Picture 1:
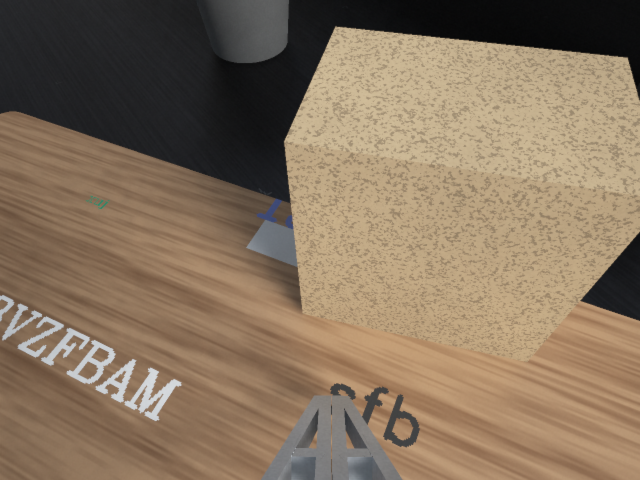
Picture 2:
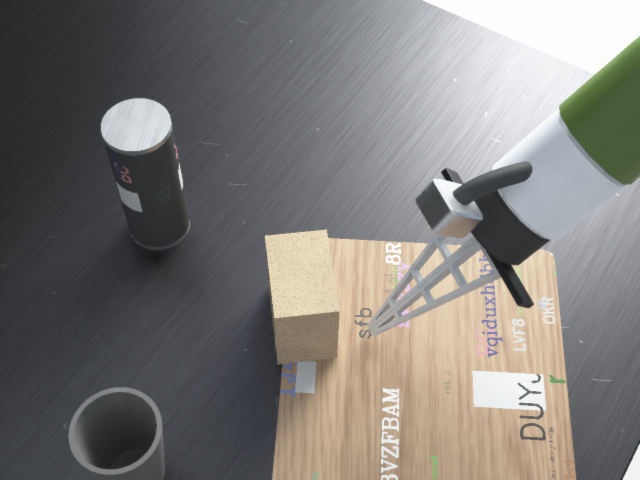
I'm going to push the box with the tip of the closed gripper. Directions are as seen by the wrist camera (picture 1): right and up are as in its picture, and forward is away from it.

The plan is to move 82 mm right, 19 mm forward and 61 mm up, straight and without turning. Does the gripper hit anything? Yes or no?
Yes
